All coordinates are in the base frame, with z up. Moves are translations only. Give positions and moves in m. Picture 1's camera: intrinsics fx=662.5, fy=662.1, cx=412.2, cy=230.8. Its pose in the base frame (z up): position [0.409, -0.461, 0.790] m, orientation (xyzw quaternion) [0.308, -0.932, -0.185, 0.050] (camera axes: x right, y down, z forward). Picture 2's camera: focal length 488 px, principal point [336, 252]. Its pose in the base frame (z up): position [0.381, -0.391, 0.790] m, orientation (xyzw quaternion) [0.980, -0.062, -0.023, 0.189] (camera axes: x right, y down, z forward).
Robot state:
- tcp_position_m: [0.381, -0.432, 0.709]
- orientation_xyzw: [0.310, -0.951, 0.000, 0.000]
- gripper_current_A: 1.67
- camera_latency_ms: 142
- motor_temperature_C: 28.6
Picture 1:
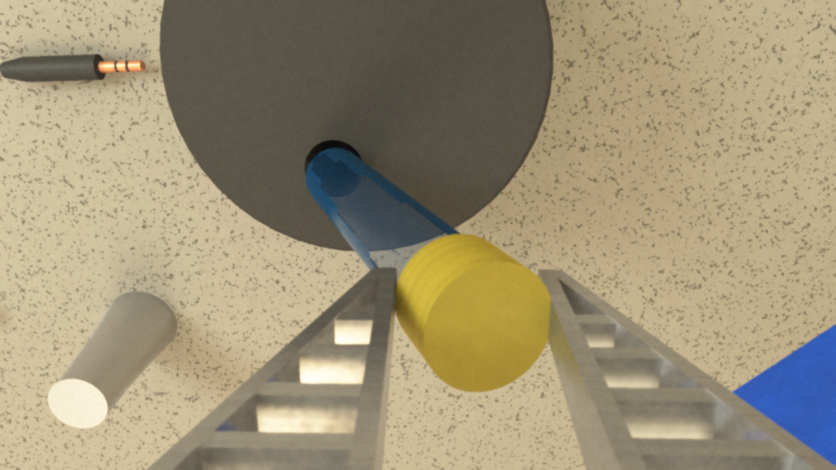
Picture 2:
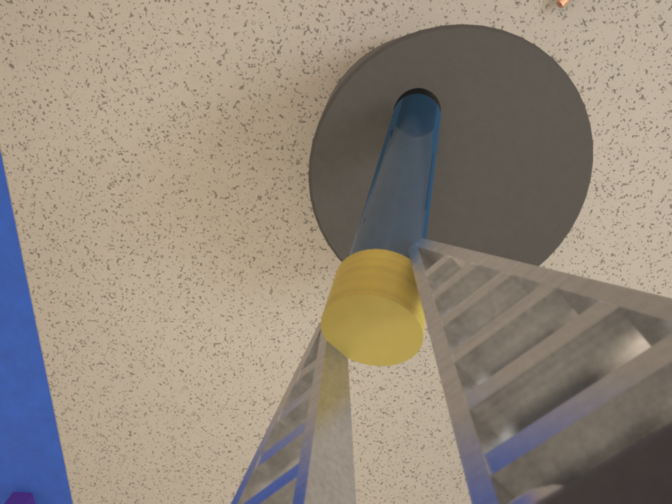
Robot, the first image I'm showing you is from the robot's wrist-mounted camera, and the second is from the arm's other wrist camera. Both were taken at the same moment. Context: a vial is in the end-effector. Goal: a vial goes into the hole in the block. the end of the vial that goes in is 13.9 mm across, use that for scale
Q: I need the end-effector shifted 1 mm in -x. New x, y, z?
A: [0.380, -0.432, 0.709]
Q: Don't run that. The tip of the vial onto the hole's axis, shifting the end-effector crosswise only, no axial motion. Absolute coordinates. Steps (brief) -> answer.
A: Now at [0.381, -0.432, 0.709]
Move by [0.001, 0.000, 0.000]
x: 0.381 + 0.001 = 0.382
y: -0.432 + 0.000 = -0.432
z: 0.709 + 0.000 = 0.709
So: [0.382, -0.432, 0.709]
